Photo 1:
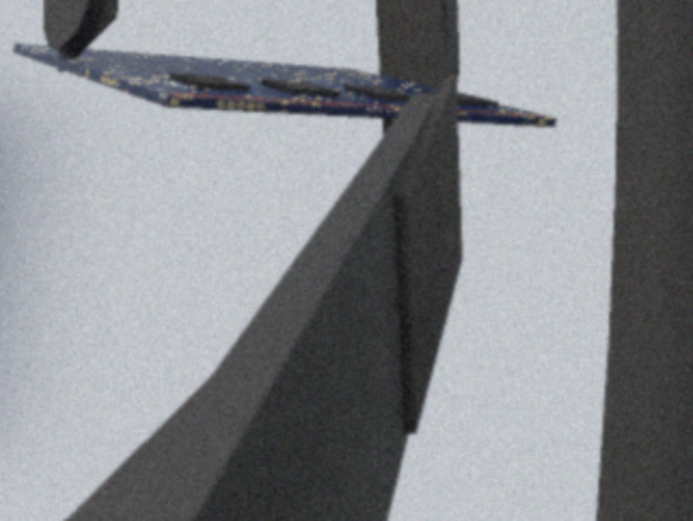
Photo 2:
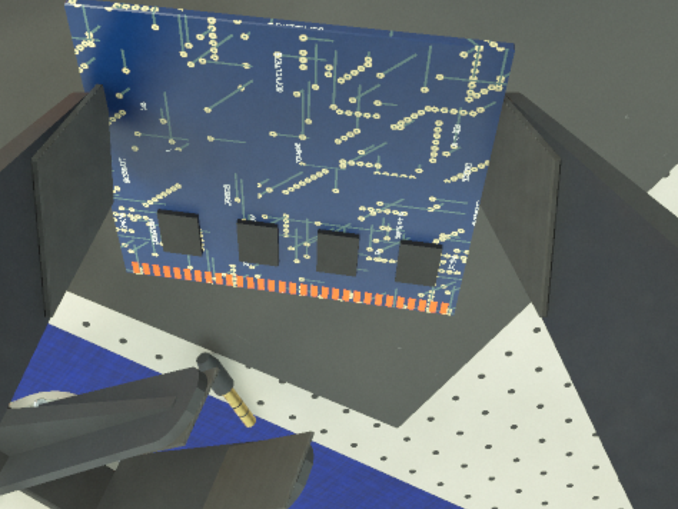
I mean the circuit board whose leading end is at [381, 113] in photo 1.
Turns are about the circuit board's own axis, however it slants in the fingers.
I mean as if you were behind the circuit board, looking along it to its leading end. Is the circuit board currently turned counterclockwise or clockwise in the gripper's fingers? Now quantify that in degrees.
clockwise, 9°
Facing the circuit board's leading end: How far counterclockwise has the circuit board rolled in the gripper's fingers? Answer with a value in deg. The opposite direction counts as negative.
9
